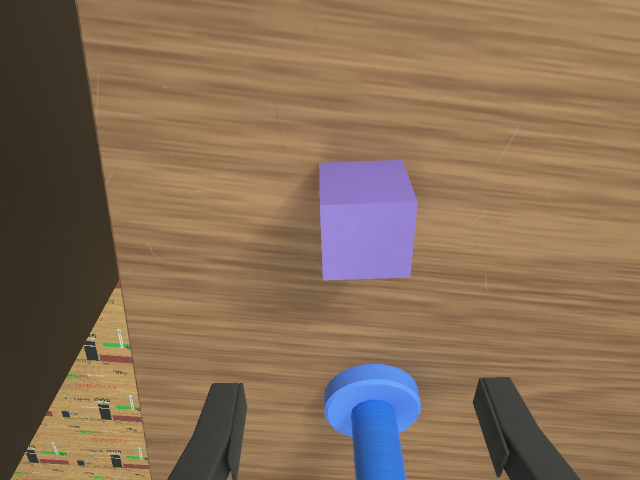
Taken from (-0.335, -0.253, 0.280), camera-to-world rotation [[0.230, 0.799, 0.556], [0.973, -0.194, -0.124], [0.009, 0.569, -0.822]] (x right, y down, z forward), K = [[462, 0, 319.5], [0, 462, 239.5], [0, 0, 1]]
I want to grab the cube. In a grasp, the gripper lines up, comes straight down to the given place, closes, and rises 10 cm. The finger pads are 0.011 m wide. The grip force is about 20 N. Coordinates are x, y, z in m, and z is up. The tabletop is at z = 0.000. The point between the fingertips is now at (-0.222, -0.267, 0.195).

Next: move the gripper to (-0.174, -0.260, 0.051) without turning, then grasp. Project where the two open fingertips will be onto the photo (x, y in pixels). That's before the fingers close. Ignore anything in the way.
(311, 241) and (422, 238)

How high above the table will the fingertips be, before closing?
0.051 m

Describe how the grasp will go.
It's held firmly, and lifts cleanly.
